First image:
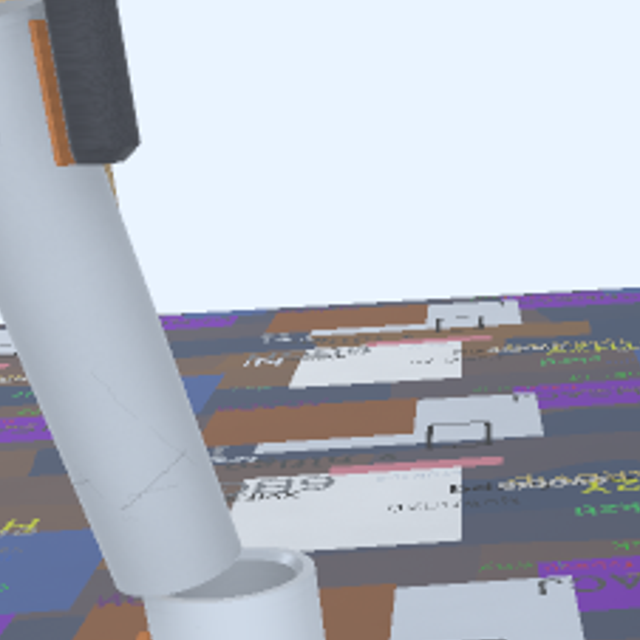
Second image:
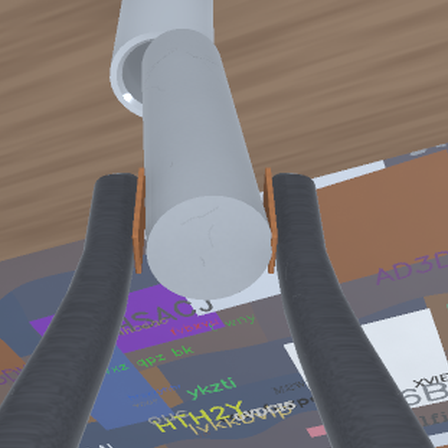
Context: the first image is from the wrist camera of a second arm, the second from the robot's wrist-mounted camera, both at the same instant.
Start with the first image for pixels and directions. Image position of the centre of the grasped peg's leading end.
(178, 563)
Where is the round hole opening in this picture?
(228, 573)
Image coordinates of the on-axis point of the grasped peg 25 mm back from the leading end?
(119, 414)
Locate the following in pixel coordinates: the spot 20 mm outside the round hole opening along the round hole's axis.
(208, 448)
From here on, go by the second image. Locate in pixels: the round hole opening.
(162, 78)
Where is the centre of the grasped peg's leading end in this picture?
(181, 67)
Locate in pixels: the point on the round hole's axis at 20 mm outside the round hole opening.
(158, 125)
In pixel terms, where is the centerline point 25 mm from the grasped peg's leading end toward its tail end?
(188, 109)
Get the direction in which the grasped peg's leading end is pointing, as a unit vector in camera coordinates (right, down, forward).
[-0.08, -0.53, 0.84]
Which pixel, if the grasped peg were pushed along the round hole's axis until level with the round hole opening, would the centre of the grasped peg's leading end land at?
(182, 61)
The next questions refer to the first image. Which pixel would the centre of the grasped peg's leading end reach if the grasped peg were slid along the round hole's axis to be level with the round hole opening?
(182, 582)
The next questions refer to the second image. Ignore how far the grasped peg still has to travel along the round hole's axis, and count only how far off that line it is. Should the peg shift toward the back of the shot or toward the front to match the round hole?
Toward the back
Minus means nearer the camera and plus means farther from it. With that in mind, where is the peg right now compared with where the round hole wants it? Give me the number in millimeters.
-5.5 mm
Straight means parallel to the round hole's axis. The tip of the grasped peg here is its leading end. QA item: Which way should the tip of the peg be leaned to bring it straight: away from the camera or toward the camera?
The tip should be leaned 12° toward the camera.
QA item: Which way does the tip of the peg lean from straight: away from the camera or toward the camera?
The tip leans 12° away from the camera.
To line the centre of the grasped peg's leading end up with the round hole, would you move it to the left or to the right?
left
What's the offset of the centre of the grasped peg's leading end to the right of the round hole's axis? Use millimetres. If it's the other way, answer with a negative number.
4.8
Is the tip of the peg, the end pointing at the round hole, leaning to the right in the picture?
No
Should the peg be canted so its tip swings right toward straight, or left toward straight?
Right
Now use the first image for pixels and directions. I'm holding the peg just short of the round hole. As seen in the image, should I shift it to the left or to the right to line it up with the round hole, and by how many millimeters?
To the right, 7.2 mm
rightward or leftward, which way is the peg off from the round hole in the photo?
leftward
